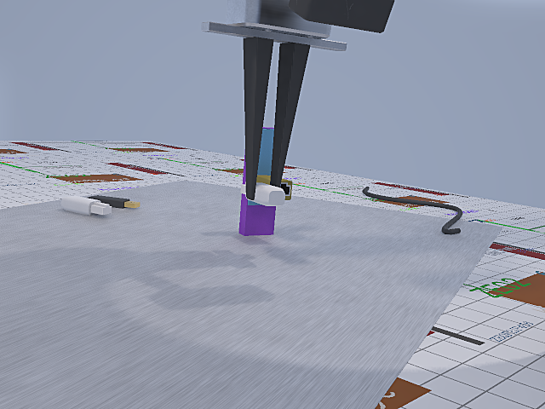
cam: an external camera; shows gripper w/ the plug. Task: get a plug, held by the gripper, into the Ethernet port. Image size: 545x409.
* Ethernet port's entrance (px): [283, 190]
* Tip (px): [247, 188]
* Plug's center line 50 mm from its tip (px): [276, 197]
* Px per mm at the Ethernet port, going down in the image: 1.2
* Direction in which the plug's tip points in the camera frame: [-0.45, -0.15, 0.88]
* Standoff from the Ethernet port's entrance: 12.4 mm
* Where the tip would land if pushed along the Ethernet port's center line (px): [240, 186]
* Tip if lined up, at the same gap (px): [291, 193]
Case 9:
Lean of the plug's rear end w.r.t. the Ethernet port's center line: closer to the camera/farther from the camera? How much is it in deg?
Closer, 4°
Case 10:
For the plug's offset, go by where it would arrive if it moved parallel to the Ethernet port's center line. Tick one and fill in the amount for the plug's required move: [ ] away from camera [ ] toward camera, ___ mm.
Away from camera, 40.0 mm
